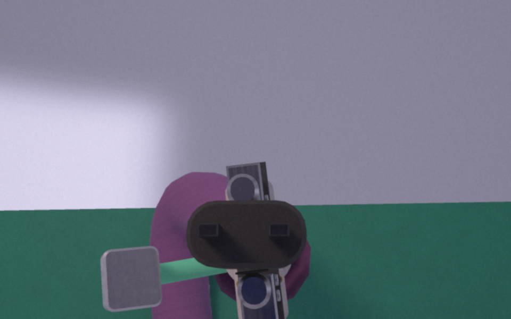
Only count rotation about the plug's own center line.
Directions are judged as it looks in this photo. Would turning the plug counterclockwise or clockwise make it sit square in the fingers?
counterclockwise

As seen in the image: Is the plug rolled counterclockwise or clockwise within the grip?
clockwise

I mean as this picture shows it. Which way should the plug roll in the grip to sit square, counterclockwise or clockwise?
counterclockwise

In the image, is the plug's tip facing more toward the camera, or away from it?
toward
